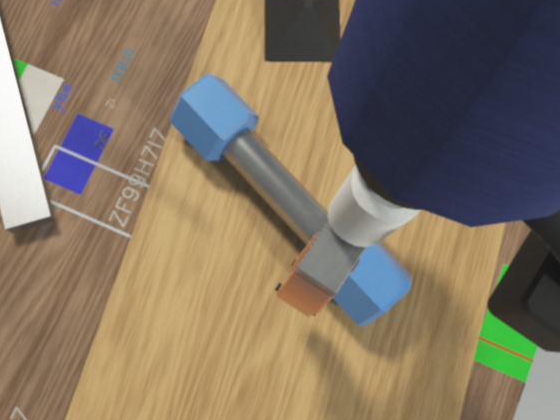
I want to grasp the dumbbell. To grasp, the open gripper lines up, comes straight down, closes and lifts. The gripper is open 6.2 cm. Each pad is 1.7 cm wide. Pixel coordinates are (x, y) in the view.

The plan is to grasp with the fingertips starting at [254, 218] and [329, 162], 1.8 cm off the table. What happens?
It's held firmly, and lifts cleanly.
